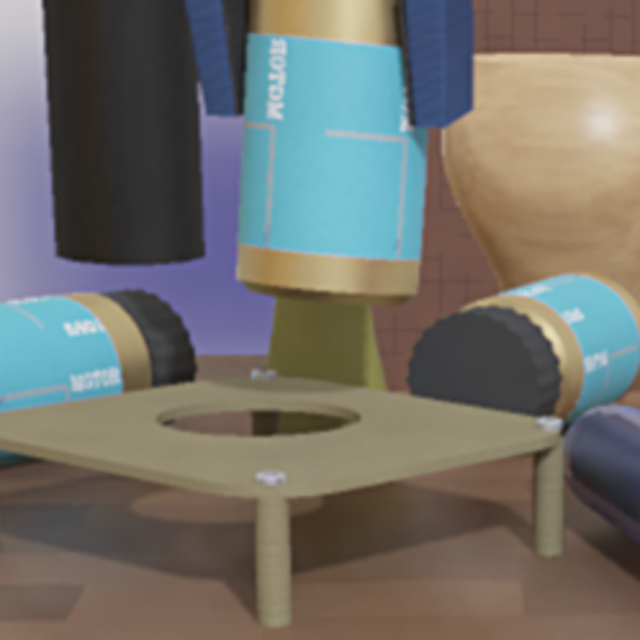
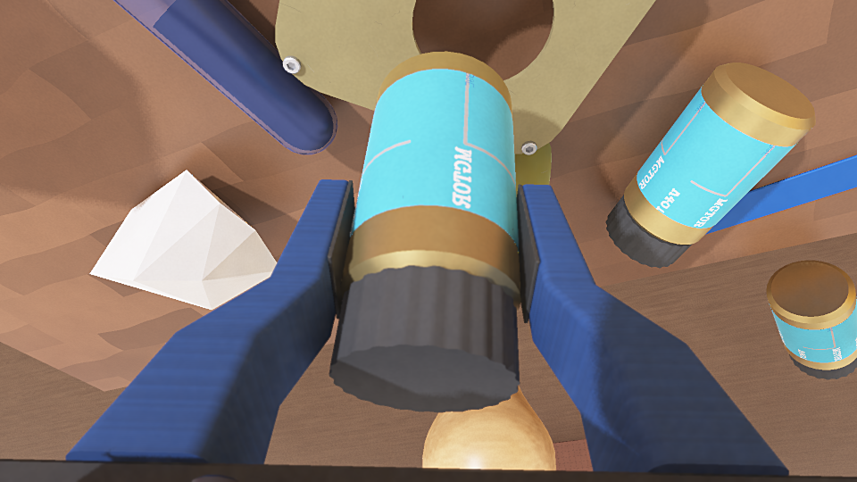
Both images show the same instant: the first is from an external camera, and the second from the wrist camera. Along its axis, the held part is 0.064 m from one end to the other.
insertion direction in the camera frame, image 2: [0.01, -0.75, 0.66]
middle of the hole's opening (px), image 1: (259, 417)
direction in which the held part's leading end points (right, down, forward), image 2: [0.06, -0.81, 0.59]
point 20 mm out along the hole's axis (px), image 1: (255, 298)
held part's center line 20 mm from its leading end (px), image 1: (333, 176)
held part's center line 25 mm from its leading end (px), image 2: (438, 188)

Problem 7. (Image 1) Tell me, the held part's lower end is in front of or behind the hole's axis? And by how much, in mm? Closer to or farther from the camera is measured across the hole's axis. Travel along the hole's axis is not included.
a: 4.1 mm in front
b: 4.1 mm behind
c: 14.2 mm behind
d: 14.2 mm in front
b

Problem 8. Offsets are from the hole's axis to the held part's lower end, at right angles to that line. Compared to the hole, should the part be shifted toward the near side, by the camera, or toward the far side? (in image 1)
Toward the near side, 4.1 mm.
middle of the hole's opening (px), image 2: (482, 26)

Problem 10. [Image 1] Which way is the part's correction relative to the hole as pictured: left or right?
Left

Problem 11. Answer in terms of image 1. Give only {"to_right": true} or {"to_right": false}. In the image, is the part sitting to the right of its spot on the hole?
{"to_right": true}
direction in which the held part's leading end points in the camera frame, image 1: [-0.10, 0.98, 0.20]

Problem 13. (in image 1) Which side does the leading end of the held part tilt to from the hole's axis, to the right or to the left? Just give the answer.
left

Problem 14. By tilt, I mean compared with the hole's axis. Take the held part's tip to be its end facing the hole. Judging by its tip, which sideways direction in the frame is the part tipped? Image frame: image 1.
Left
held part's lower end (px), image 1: (327, 297)
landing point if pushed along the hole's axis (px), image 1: (330, 412)
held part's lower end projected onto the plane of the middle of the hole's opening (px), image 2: (444, 60)
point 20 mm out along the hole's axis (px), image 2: (487, 70)

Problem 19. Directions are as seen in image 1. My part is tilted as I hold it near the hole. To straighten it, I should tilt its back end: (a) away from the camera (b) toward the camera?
b

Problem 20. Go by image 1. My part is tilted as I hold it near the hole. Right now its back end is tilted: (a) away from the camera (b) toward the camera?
a
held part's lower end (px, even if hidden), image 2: (444, 104)

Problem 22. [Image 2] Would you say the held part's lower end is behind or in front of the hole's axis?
behind

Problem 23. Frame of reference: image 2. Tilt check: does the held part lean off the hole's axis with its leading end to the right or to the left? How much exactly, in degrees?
2.9 degrees right

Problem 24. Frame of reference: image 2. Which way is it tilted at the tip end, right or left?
right
